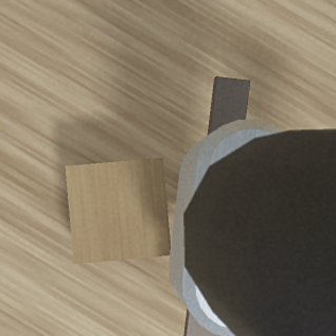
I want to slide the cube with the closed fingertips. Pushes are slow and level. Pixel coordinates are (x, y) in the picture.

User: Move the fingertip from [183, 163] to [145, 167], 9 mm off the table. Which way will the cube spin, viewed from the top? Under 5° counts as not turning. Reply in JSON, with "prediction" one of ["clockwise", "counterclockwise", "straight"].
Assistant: {"prediction": "counterclockwise"}
